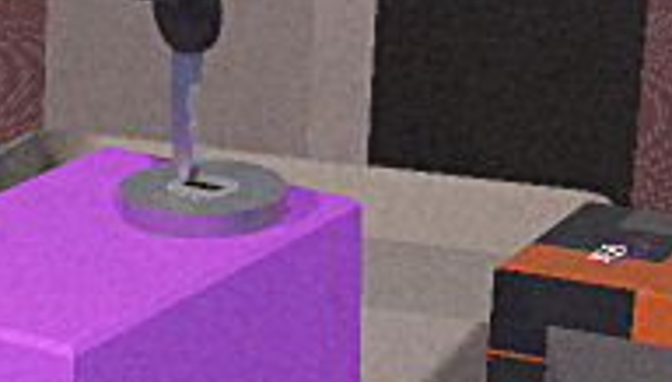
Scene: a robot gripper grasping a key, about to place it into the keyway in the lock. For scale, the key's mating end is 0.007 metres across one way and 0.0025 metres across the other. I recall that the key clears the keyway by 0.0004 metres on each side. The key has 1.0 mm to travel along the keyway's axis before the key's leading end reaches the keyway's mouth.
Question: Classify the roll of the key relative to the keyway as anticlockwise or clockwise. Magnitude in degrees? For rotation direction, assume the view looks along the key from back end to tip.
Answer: Unclear from this view: probably between 39° clockwise and 5° anticlockwise. A closer look or another angle would help.

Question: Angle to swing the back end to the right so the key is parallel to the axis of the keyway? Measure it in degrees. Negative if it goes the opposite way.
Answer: 0

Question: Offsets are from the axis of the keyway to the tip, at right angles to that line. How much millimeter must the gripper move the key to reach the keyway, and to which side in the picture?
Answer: 2.6 mm to the right

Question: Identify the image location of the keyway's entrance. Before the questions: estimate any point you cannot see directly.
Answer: (203, 185)

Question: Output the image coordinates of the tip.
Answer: (188, 177)

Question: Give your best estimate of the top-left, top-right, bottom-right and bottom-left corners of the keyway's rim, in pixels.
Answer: (181, 184), (191, 179), (225, 187), (215, 192)

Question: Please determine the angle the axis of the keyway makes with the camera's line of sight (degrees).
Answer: 71°

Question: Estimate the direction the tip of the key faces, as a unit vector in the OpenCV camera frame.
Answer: [-0.01, 0.94, 0.35]

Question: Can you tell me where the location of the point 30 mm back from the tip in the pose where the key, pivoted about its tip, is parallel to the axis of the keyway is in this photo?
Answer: (186, 21)

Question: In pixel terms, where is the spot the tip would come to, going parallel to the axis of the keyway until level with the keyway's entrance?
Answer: (189, 182)
